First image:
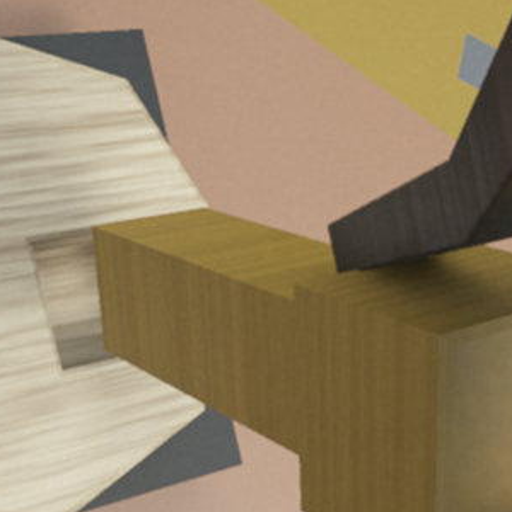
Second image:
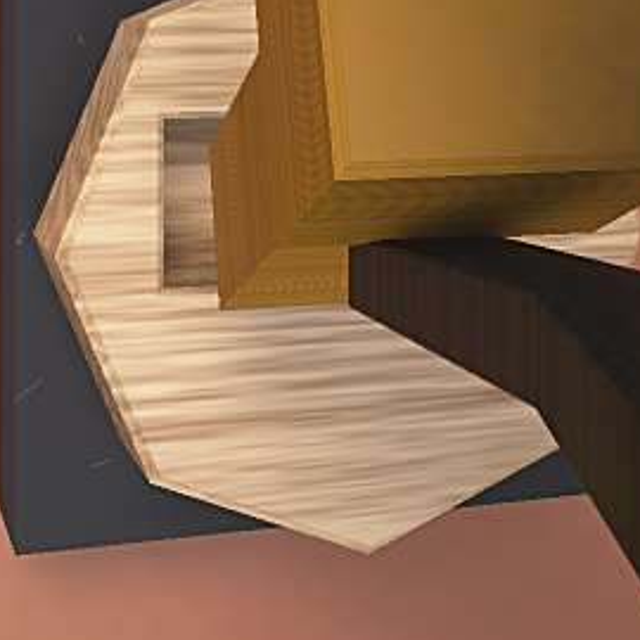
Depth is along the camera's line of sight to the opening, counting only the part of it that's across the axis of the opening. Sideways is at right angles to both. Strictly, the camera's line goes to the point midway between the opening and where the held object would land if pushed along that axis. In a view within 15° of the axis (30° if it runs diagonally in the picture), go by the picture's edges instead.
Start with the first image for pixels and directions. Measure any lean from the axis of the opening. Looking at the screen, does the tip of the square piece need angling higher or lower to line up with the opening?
Lower
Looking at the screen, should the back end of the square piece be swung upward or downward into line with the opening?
upward
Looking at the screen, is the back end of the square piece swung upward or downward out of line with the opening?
downward
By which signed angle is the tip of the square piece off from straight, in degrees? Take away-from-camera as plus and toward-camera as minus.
-3°
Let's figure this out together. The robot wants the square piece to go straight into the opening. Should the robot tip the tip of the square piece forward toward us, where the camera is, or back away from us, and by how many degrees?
Back away from us, 3 degrees.
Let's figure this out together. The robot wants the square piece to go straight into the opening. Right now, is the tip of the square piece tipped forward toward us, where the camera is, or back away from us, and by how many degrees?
Forward toward us, 3 degrees.
